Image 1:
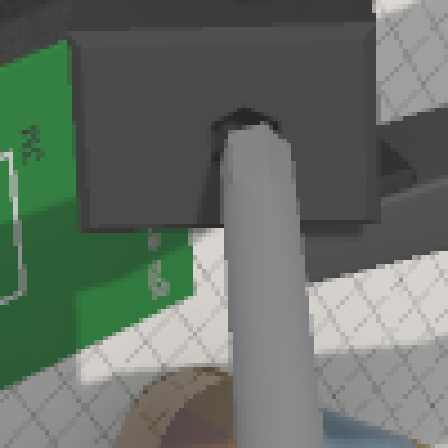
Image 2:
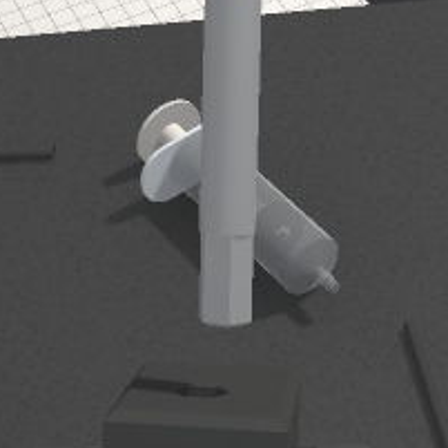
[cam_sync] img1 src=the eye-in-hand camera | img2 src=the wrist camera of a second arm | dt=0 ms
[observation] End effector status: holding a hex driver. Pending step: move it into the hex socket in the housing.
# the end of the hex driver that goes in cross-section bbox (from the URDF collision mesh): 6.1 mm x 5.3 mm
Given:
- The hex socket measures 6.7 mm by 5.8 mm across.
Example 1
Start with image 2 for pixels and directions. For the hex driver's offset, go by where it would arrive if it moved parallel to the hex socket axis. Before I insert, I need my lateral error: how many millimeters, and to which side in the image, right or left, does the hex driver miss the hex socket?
2 mm, right
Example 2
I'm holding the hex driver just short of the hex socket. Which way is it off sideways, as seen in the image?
Right.
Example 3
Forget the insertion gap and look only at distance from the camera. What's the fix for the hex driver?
Move it away from the camera.
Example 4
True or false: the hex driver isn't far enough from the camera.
True
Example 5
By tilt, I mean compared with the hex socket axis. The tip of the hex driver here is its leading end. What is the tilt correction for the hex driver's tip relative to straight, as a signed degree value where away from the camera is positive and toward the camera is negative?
-2.2°
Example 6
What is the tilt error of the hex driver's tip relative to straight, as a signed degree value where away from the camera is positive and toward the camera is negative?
+2.2°
